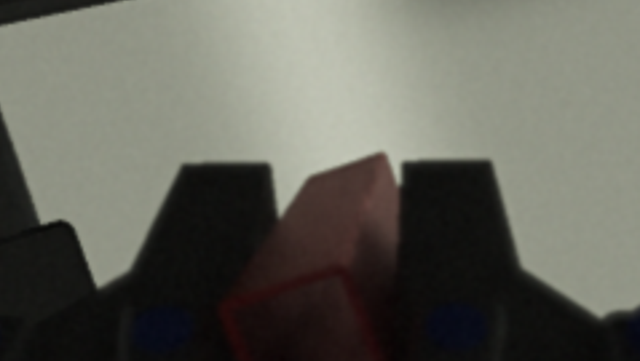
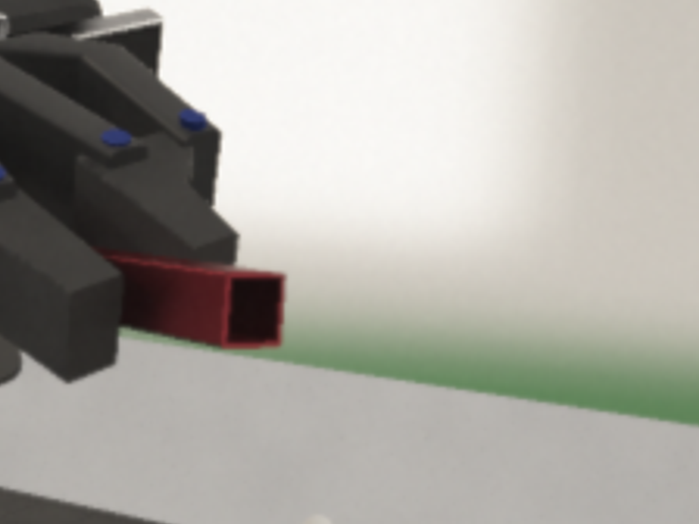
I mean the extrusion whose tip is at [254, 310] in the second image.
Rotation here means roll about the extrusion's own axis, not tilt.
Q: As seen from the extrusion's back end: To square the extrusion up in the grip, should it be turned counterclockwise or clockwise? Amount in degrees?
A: 18° clockwise

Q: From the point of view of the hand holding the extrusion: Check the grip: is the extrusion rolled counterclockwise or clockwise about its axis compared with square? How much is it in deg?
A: 18° counterclockwise

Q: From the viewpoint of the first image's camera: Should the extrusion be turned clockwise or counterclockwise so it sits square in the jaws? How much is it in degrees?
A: 18° clockwise

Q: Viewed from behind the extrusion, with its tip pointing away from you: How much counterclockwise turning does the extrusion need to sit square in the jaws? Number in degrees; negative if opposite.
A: -18
